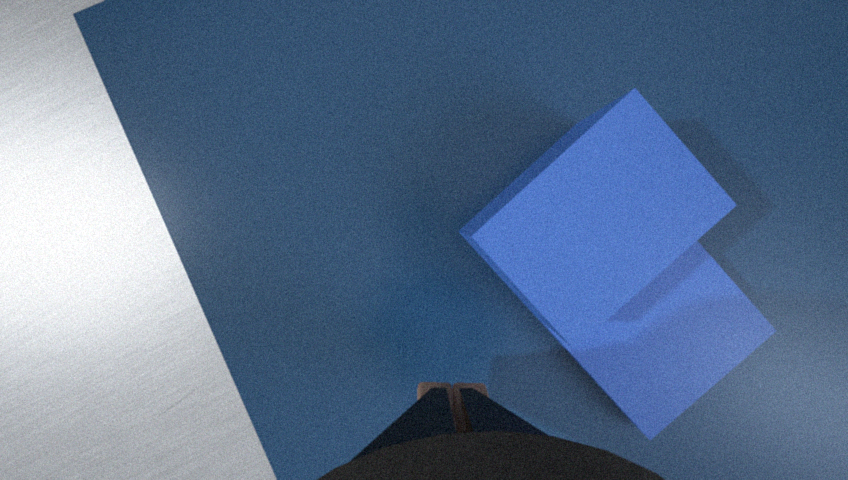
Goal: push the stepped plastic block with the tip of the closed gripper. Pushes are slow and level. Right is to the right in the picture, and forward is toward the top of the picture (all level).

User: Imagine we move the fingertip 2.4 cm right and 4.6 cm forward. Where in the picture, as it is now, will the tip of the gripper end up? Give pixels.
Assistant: (528, 265)

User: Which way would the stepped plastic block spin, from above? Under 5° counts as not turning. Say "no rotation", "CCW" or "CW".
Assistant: CW
